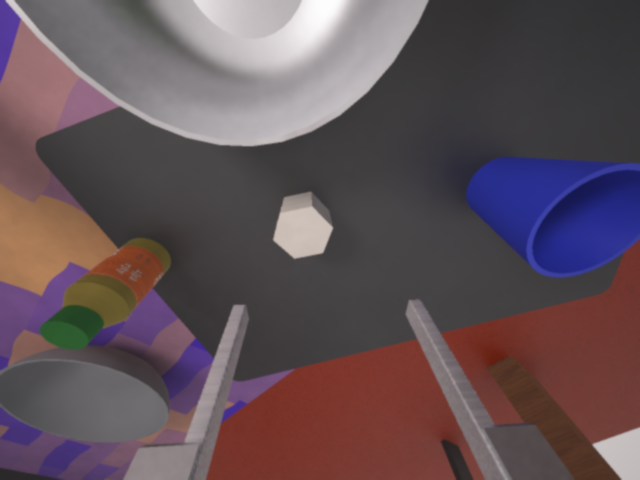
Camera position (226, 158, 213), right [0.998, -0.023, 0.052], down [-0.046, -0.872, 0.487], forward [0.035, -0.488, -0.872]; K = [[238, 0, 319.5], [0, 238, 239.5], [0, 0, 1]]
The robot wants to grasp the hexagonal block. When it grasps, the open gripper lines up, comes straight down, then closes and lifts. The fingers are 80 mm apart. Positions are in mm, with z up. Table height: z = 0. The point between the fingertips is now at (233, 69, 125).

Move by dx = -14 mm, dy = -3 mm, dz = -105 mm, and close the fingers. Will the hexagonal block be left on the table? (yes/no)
no
